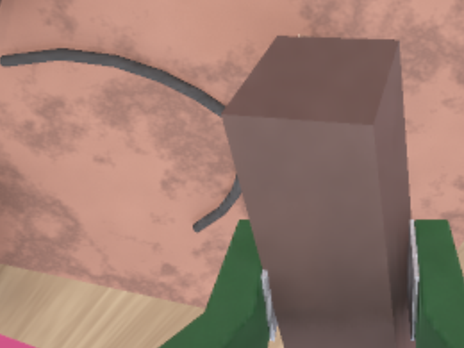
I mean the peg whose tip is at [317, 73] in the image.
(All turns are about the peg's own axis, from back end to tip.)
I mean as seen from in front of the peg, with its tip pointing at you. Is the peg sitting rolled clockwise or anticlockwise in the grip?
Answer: clockwise
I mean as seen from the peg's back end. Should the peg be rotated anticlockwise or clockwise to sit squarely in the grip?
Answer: clockwise
